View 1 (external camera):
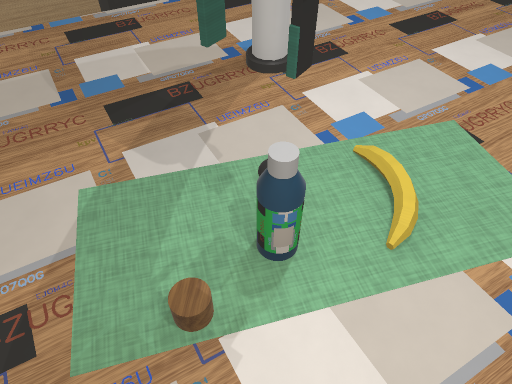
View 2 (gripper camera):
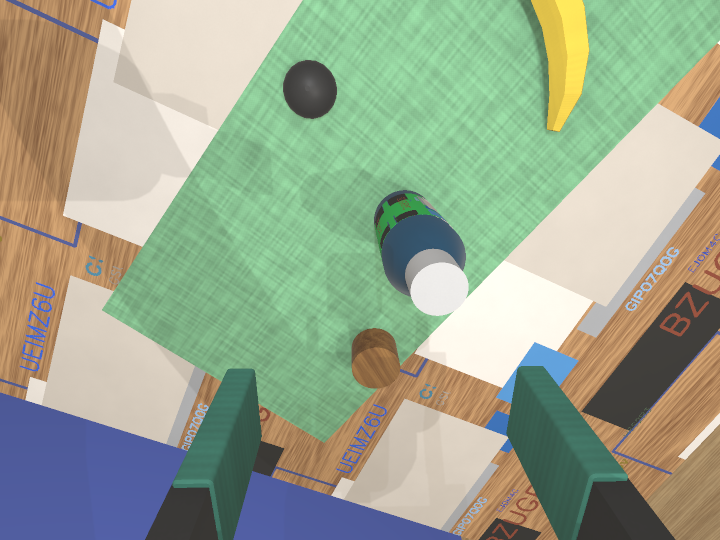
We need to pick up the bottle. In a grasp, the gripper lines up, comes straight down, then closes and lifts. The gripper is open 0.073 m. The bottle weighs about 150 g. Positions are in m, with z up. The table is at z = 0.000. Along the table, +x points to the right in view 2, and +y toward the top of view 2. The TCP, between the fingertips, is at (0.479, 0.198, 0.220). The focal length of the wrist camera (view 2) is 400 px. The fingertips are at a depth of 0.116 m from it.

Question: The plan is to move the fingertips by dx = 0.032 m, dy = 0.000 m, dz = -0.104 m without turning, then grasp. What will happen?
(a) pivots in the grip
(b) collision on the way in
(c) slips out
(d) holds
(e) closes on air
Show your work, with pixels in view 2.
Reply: Open fingertips: (361, 272) and (497, 271)
Their height above the table: 0.116 m
Way in: clear.
The fingers overlap it by 0.023 m from their tips.
Width at the pads: 0.027 m
Once gripped, the pads press on it head-on.
Weight: about 150 g
Center of mass: (414, 241), 0.000 m horizontally from the middle of where it's gripped
The pads can hold that.
Answer: d
